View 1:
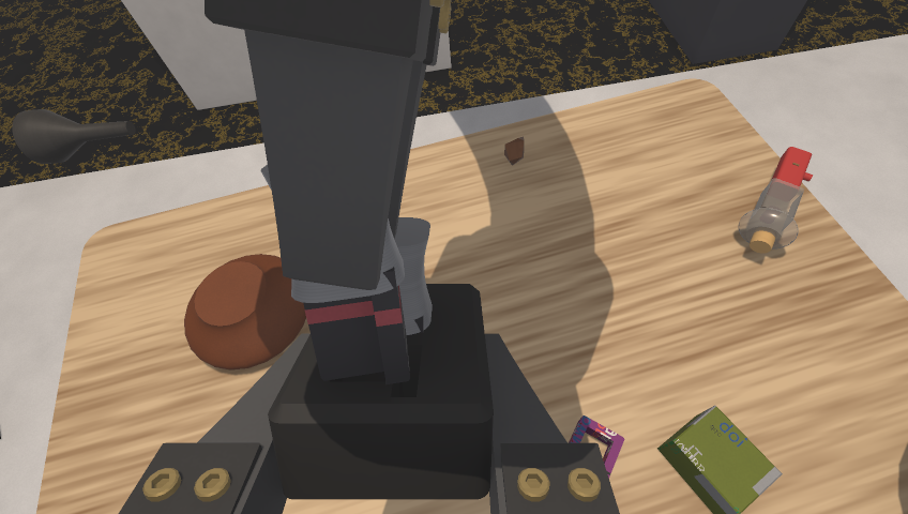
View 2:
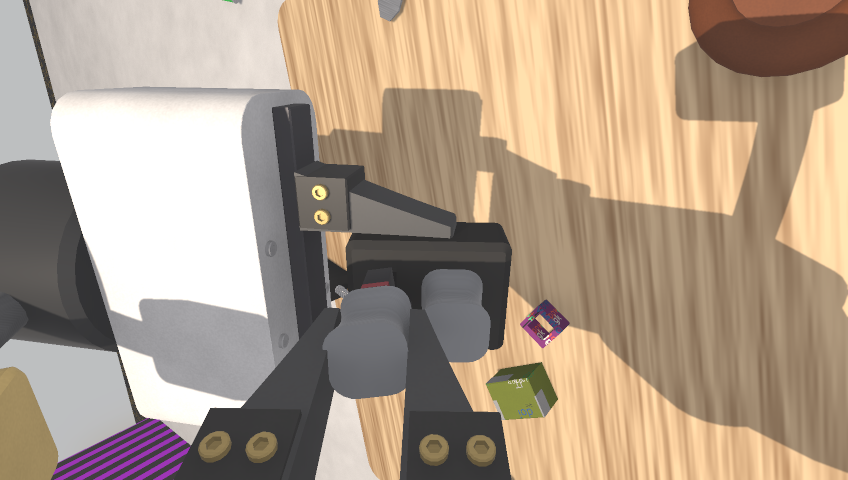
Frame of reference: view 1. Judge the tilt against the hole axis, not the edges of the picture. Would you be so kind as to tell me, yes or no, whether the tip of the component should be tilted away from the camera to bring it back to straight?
Yes
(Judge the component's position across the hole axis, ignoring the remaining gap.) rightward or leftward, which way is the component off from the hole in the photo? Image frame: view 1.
leftward
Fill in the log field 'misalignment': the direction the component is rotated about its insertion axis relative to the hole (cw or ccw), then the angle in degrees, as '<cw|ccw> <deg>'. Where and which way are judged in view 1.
ccw 8
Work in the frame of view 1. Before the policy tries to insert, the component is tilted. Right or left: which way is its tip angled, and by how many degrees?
Right, 5 degrees
